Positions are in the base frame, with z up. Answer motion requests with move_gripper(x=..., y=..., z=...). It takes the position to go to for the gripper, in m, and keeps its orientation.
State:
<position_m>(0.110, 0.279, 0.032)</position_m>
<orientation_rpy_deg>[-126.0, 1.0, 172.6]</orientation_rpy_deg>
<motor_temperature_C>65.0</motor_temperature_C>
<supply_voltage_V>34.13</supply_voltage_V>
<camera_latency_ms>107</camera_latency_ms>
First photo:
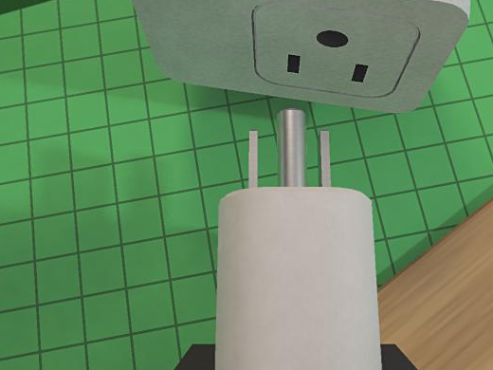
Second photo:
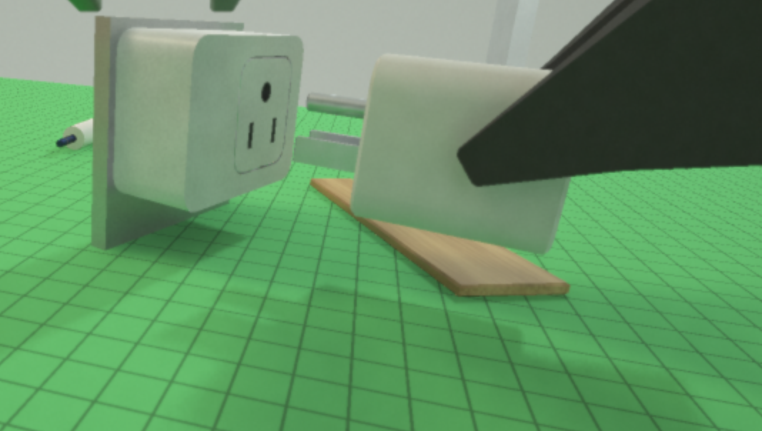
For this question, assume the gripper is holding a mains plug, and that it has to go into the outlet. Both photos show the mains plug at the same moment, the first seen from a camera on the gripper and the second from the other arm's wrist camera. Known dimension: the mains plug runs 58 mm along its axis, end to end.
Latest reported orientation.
[-126.0, 1.0, 172.6]
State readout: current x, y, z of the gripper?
(0.110, 0.279, 0.032)
